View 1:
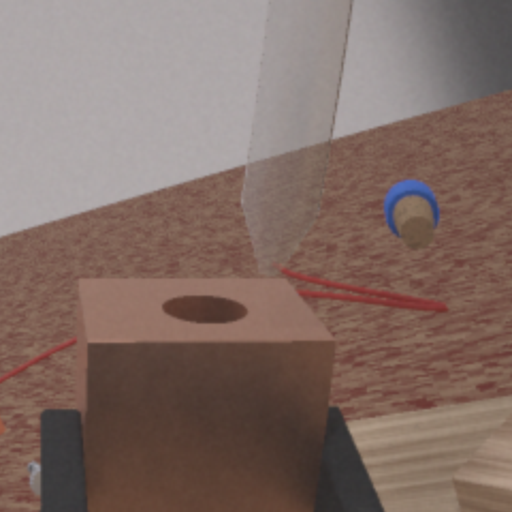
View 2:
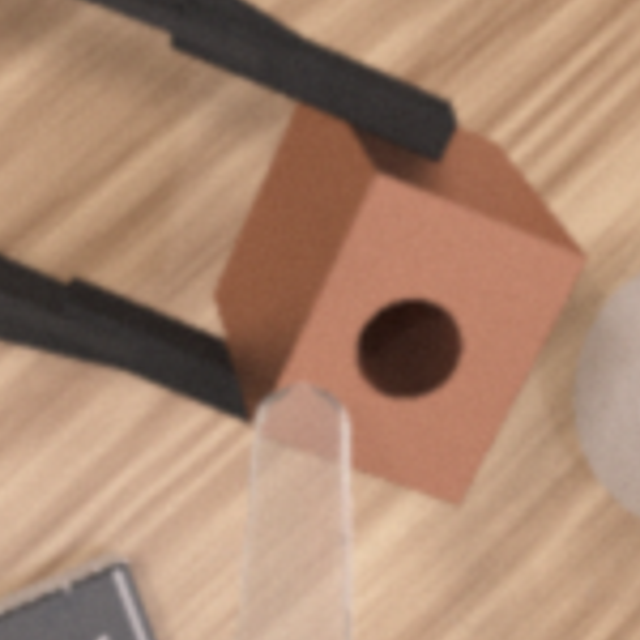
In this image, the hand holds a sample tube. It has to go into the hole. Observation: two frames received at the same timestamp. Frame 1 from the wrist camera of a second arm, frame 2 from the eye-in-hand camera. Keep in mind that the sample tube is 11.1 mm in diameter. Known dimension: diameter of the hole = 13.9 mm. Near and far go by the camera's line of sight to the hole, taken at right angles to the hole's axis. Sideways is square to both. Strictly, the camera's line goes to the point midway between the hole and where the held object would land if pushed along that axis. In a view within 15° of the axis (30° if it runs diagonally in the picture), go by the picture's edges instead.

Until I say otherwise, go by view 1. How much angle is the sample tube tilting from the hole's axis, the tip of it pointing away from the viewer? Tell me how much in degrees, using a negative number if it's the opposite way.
8
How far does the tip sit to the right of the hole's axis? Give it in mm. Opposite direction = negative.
9.3
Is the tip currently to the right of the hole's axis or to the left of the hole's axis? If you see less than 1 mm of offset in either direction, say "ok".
right
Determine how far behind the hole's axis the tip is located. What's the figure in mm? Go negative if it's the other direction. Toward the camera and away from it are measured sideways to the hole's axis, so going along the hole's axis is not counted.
-12.0
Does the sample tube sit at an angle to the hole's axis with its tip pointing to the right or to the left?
left
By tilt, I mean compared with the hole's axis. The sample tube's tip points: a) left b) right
a
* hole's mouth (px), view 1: (205, 308)
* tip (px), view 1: (268, 272)
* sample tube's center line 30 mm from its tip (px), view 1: (301, 67)
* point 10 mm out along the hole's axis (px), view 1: (208, 248)
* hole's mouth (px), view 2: (409, 349)
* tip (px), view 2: (302, 392)
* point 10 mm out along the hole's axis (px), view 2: (426, 383)
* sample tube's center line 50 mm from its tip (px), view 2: (295, 609)
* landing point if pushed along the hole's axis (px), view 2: (289, 357)
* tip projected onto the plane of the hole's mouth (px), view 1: (263, 339)
